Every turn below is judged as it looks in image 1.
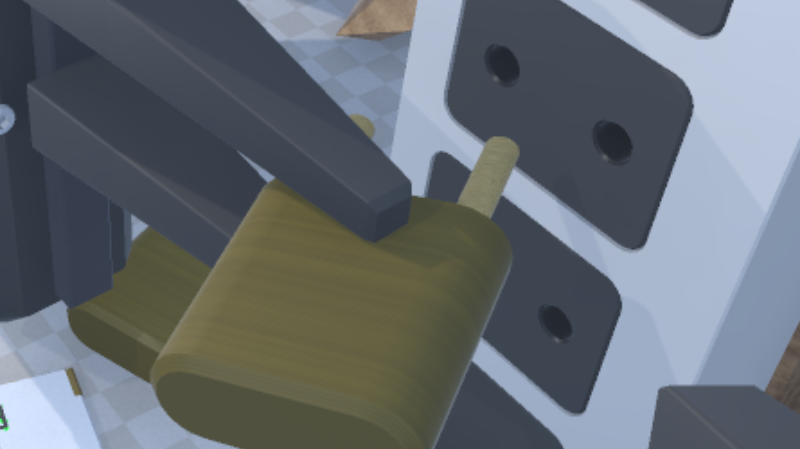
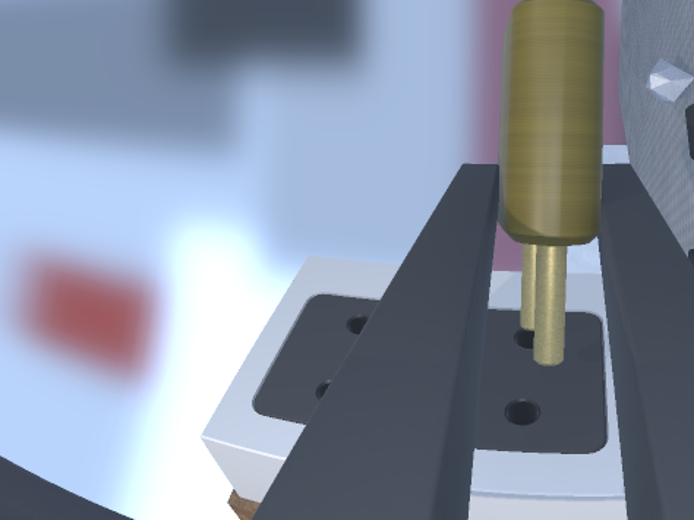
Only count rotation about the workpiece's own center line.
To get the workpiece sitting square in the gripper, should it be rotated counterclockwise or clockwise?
clockwise
